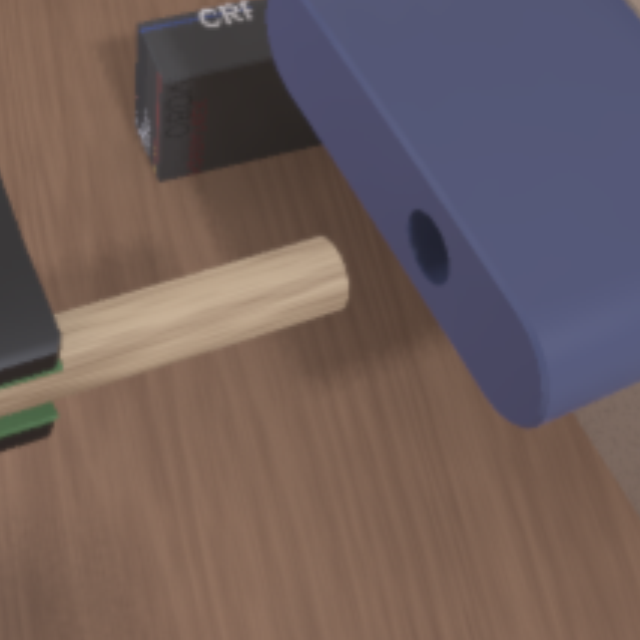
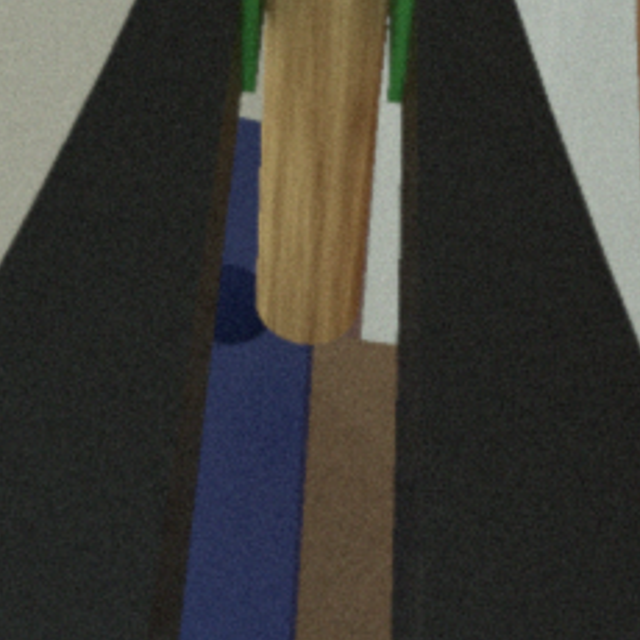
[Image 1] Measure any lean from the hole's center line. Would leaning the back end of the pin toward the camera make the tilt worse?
Yes
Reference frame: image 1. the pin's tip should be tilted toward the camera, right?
yes
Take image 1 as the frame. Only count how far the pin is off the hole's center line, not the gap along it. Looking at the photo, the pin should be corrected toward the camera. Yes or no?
Yes
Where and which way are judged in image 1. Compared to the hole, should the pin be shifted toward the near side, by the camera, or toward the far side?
Toward the near side, 11.6 mm.
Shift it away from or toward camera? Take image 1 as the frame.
Toward
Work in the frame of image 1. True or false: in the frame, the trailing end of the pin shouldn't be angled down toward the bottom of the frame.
False
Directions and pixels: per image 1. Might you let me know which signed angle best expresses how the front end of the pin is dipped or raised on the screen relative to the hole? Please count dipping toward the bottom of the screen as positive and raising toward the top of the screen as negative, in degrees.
+2°
